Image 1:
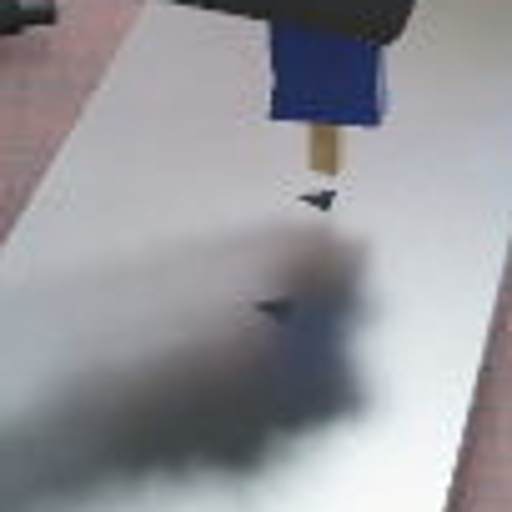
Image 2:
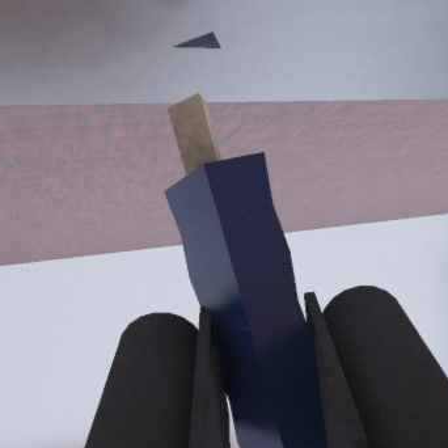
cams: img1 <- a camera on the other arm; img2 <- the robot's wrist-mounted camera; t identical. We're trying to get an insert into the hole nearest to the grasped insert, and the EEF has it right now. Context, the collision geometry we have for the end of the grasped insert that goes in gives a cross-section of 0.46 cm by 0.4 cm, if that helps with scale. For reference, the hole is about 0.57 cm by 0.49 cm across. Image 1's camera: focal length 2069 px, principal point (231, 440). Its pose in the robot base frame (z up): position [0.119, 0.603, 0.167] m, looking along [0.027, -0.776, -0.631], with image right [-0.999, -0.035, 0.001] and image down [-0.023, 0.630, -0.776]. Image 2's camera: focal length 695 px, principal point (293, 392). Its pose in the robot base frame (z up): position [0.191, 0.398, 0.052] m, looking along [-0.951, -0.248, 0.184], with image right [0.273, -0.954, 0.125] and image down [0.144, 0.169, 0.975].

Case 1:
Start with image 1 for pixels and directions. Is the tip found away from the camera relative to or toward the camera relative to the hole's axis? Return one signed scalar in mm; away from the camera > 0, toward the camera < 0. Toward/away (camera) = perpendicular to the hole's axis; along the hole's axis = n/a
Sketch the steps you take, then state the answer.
Image 1: tip at (329, 170), hole at (320, 199)
Image 2: tip at (190, 100), hole at (201, 42)
Let g be the gap along the axis, d the offset away from image 1's camera, and s the offset to the right in image 1
s ≈ 1.0 mm
In image 1 it looks 3.5 mm out along the axis: 0.84 g + 0.54 d = 3.5
In image 2 it looks -2.0 mm across the axis (right is positive): 0.98 d - 0.21 s = -2.0
Solving: g = 5.3 mm, d = -1.8 mm
Answer: -1.8

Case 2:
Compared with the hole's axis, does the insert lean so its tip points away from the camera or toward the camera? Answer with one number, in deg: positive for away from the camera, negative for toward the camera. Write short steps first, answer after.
If it were straight, the insert would be seen about 58° from end-on
It's seen about 66° from end-on
Its back end leans 66 - 58 = 8° away from the camera, so its tip points toward the camera
Answer: -8

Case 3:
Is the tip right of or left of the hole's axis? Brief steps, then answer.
Tip at (329, 170), hole at (320, 199)
Gap along the axis ≈ 5.3 mm
Pushed straight in, it lands at (327, 207)
Its miss has a component of 7.9 px right
Scale that way ≈ 8.07 px/mm
Offset = 7.9 / 8.07 = 1.0 mm
Answer: right

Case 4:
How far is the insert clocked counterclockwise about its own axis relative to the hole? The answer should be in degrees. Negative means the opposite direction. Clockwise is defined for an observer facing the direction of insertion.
0

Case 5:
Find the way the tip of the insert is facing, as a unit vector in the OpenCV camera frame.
[0.02, 0.85, 0.52]

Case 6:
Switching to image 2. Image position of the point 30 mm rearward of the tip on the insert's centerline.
(266, 372)

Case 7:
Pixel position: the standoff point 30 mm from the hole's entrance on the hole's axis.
(242, 331)

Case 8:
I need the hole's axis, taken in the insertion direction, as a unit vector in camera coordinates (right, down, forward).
[-0.13, -0.97, -0.18]

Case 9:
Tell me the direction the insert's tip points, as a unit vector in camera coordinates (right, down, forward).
[-0.26, -0.95, -0.19]

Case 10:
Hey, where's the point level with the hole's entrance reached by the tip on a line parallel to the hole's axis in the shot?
(183, 46)
